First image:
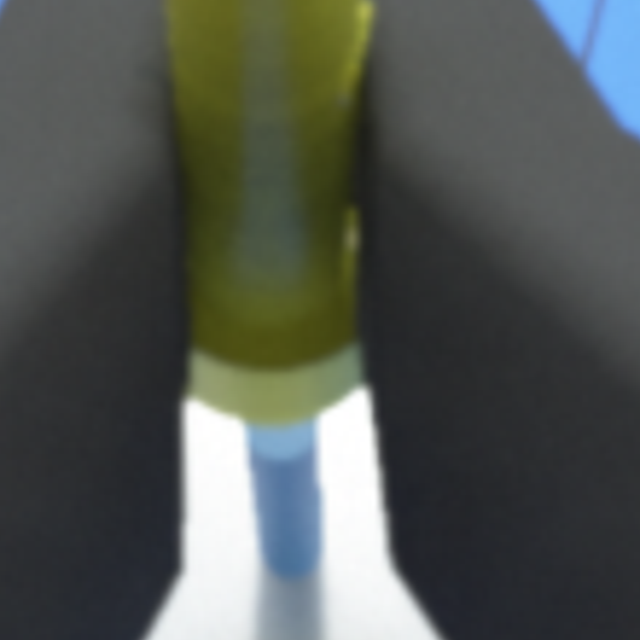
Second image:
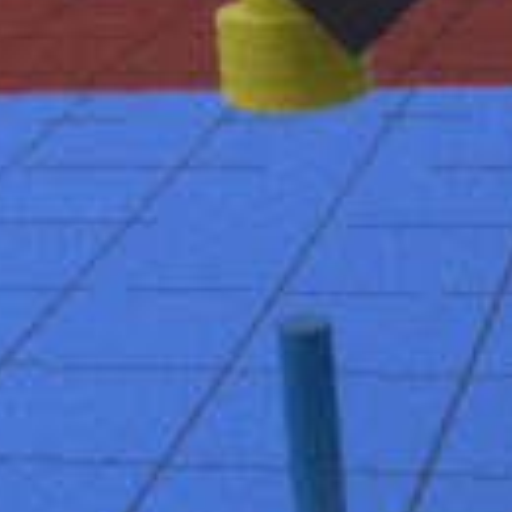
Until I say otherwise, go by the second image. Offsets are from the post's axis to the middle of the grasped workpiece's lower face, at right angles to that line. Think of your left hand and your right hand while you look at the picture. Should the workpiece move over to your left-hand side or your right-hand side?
It should move over to the left-hand side.

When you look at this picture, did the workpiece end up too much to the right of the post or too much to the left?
right
